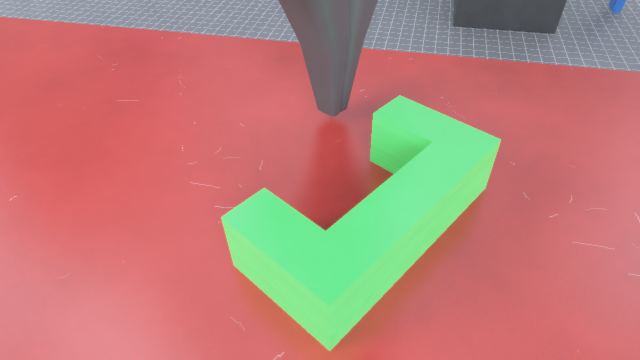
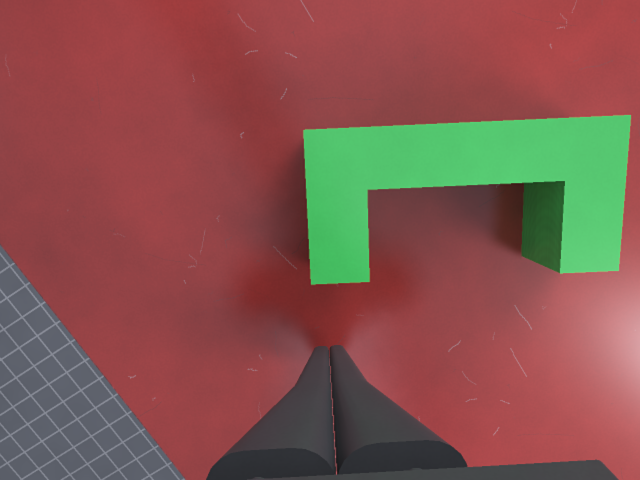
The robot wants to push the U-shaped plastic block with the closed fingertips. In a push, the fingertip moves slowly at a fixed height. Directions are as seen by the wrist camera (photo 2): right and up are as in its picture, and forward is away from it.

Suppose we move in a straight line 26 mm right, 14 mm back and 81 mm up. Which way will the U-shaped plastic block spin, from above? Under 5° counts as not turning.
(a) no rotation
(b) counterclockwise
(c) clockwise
c
